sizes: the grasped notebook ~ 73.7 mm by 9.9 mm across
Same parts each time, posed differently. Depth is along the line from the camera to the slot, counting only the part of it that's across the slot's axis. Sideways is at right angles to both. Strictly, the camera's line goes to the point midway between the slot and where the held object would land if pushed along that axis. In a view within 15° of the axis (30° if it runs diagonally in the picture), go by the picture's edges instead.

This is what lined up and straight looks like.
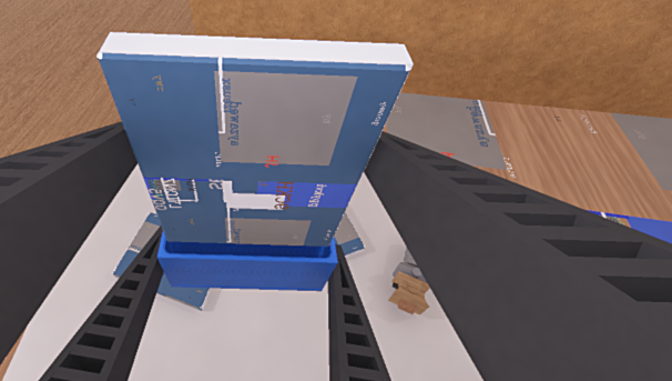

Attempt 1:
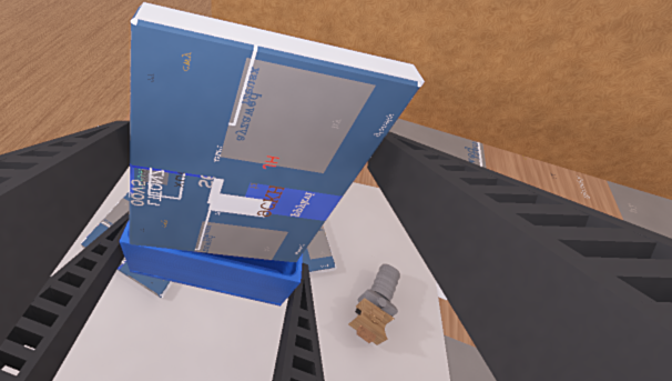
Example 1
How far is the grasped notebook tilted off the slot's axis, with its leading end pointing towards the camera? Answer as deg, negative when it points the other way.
6.9
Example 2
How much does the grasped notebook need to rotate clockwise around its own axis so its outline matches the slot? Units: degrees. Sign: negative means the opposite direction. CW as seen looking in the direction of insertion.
8.7
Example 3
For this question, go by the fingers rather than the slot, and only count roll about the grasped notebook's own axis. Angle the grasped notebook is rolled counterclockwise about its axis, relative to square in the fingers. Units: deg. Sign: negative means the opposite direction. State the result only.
1.6
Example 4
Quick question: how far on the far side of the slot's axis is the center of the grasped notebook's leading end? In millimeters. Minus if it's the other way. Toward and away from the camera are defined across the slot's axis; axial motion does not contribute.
-3.1
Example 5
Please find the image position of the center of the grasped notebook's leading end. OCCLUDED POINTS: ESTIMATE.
(217, 244)

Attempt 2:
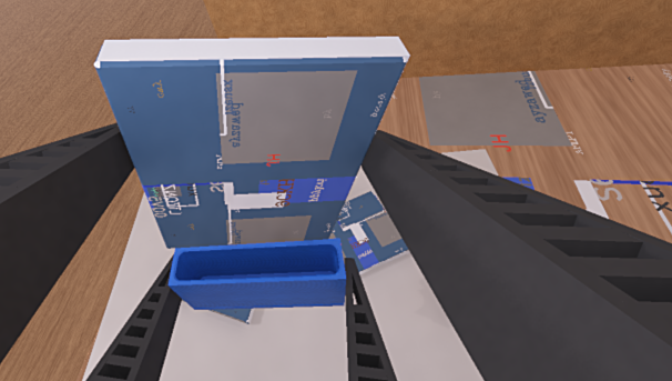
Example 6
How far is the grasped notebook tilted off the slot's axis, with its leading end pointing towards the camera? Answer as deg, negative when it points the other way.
-4.9
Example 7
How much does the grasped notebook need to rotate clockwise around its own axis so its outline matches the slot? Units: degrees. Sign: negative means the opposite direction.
5.2
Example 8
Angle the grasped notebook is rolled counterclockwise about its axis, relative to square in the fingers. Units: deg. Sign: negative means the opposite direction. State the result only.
5.2
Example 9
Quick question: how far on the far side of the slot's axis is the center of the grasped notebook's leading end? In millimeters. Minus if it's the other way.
7.0
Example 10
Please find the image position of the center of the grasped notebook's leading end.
(248, 234)

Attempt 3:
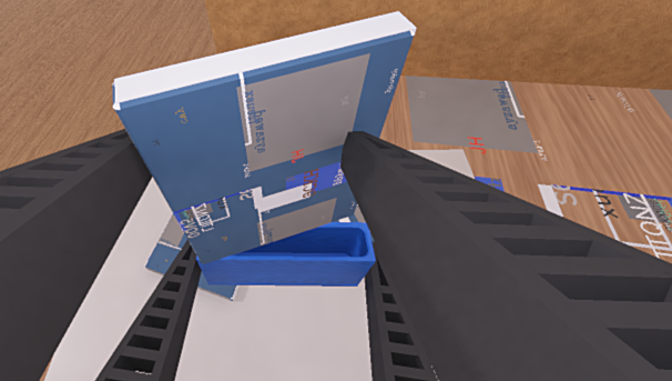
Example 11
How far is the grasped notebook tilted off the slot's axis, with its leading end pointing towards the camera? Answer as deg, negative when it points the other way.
-0.1
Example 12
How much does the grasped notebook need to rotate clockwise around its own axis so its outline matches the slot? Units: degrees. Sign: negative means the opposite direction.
17.9
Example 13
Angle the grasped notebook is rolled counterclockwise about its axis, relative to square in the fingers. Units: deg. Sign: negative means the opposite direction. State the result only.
17.9
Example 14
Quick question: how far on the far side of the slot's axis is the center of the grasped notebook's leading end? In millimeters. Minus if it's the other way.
1.5
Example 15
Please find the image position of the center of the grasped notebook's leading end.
(277, 230)

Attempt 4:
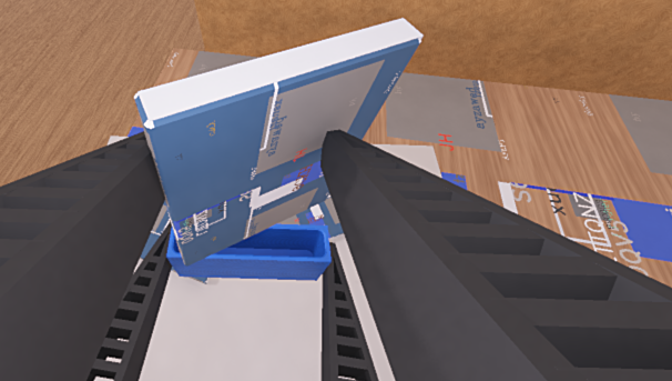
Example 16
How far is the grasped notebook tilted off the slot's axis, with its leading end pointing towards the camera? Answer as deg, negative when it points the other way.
0.5
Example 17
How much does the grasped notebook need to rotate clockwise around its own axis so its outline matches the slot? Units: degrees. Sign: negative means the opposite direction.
28.0
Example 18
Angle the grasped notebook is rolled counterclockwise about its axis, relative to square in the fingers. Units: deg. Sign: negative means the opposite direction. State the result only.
28.1
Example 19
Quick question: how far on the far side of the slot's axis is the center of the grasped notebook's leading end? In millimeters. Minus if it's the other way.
2.4
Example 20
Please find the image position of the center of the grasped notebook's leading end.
(257, 222)

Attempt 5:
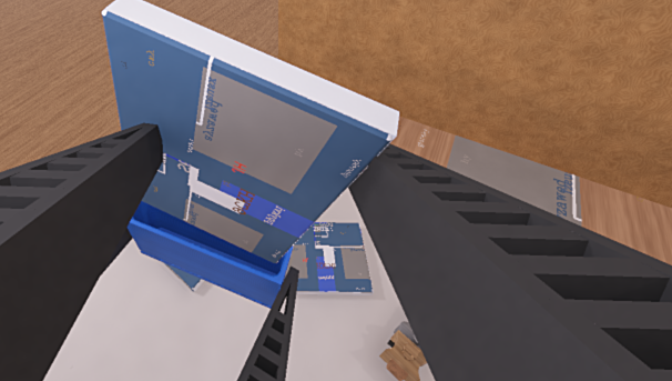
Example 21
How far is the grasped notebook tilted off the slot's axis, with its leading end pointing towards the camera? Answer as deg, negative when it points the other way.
-7.7
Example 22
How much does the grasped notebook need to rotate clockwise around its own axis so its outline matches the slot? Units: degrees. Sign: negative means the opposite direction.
0.6
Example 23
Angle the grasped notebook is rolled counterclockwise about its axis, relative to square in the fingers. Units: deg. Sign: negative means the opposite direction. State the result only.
-19.8
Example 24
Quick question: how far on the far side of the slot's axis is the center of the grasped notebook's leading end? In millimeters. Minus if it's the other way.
1.4
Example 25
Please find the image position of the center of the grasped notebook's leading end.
(206, 220)
